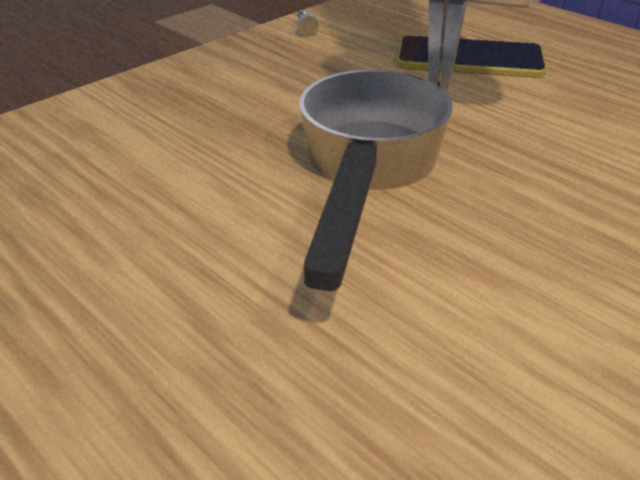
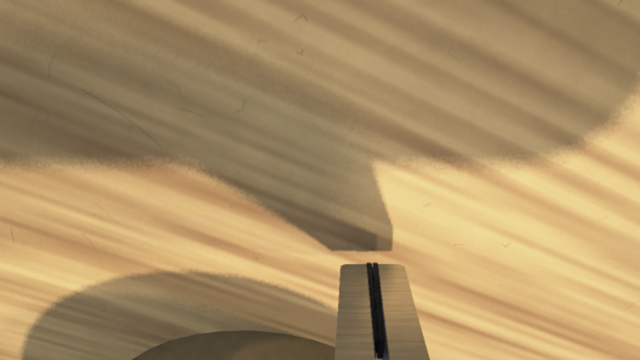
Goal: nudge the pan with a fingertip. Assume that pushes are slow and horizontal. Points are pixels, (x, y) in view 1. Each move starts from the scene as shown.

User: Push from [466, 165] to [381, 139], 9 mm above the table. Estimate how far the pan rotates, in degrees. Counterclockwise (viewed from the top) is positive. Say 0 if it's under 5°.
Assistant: 29

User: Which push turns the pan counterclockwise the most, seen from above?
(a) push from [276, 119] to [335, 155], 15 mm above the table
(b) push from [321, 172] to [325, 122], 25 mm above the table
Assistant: (a)

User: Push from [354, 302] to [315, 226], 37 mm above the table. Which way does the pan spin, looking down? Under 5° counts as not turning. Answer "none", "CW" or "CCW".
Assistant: CW

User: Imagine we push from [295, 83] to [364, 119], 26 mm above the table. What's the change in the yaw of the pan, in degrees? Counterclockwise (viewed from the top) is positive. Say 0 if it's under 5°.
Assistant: -10

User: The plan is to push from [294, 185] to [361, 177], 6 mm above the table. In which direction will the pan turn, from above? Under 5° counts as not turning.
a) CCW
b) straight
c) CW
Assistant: a
